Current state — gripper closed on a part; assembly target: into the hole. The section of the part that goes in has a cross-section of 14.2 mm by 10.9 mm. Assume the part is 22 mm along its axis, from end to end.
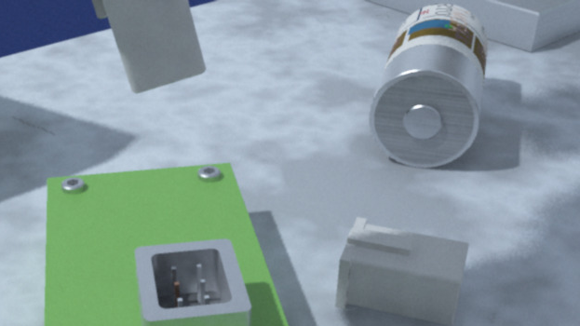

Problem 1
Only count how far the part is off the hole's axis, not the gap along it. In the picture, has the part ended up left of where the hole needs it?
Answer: Yes

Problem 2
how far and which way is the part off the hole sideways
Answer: 2.8 mm left

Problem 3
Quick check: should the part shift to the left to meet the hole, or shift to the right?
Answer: It should shift to the right.

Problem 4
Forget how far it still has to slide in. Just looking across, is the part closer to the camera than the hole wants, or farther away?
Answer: farther away

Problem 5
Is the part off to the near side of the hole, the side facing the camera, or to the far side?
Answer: far

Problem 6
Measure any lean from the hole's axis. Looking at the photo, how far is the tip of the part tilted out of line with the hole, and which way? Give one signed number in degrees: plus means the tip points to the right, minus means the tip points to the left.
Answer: 13°

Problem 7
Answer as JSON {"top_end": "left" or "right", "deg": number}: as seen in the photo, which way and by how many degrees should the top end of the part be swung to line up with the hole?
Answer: {"top_end": "right", "deg": 13}

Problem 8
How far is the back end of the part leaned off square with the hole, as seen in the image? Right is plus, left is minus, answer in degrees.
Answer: -13°
